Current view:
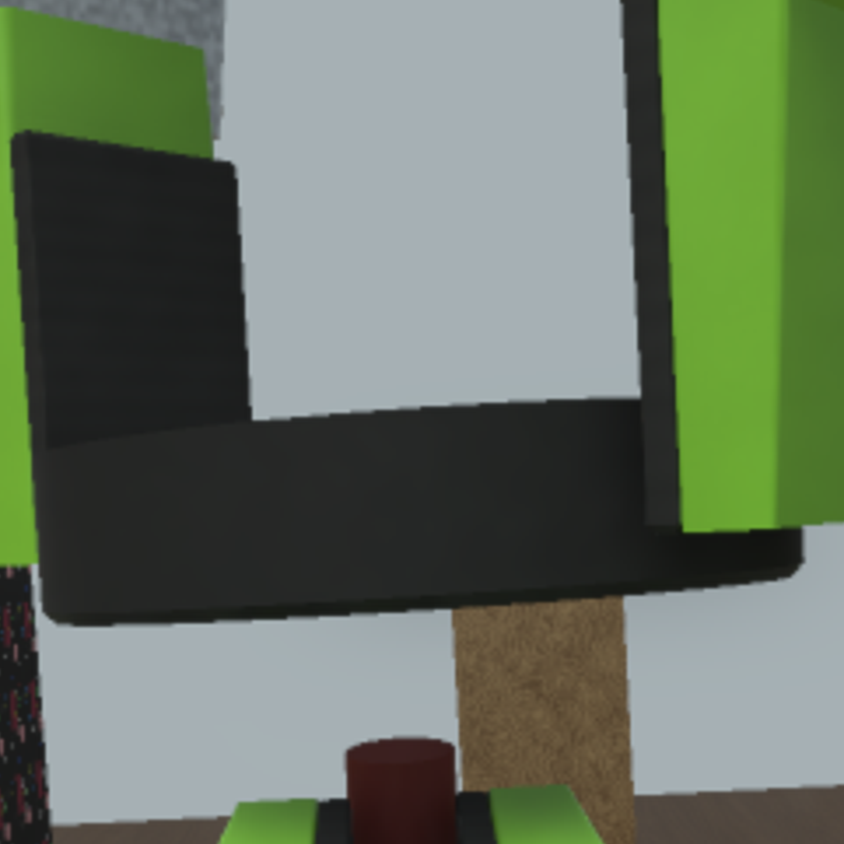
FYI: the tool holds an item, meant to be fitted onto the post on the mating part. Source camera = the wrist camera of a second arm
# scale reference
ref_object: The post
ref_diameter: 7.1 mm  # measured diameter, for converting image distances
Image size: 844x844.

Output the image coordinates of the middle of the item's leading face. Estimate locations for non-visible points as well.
(420, 598)

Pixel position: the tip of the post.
(399, 750)

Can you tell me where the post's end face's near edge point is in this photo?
(399, 763)

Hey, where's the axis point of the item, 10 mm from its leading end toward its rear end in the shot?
(410, 445)

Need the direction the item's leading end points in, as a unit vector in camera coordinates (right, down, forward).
[0.07, 1.00, 0.04]

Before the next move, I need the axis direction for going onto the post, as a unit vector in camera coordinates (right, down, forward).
[0.06, 0.99, 0.16]

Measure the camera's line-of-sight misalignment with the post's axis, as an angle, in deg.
76.5°

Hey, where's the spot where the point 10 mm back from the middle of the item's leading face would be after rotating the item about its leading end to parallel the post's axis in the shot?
(411, 445)

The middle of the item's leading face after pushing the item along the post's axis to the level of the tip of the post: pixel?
(427, 736)

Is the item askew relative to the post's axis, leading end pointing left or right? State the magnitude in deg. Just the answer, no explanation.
Right, 0.5°

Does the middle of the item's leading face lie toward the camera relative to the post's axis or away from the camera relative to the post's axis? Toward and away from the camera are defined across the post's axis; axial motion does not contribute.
Away

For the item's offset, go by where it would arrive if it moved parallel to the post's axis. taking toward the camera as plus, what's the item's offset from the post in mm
-3.3 mm

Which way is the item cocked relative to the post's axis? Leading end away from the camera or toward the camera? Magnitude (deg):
Toward, 7.0°
